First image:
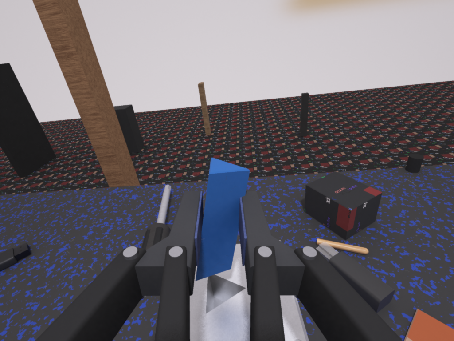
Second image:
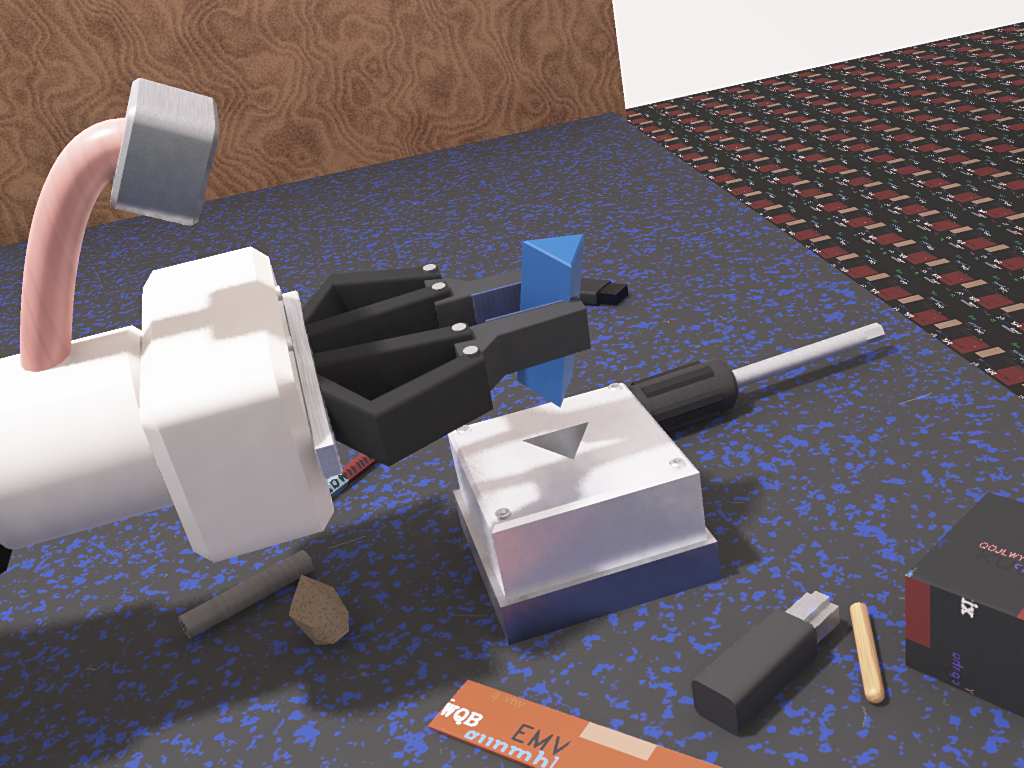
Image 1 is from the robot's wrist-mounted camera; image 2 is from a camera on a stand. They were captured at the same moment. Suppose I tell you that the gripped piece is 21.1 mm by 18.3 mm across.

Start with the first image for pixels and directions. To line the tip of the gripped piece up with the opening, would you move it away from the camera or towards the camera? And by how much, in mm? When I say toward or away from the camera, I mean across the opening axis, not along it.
Towards, 1 mm
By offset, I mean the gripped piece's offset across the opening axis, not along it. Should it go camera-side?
Yes.
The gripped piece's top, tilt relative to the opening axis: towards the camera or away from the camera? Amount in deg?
Away, 5°
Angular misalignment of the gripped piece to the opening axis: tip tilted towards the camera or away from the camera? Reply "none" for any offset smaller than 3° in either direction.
Towards
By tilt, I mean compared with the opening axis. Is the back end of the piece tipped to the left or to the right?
right
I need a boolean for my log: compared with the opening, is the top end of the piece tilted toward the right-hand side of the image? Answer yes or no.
yes
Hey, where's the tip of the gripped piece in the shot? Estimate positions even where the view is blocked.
(208, 267)
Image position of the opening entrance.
(220, 290)
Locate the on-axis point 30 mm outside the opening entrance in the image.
(212, 253)
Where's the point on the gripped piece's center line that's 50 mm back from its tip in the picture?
(221, 183)
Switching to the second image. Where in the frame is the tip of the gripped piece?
(550, 387)
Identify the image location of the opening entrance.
(561, 440)
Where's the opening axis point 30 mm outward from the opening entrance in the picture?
(548, 366)
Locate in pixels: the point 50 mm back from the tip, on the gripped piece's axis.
(558, 268)
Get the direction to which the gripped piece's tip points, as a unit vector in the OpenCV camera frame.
[-0.03, 0.78, 0.63]
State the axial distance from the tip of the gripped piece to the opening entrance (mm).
20 mm
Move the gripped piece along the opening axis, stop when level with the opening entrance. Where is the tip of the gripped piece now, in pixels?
(558, 435)
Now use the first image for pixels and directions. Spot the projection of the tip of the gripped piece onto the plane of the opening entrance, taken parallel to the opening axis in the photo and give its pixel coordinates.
(213, 290)
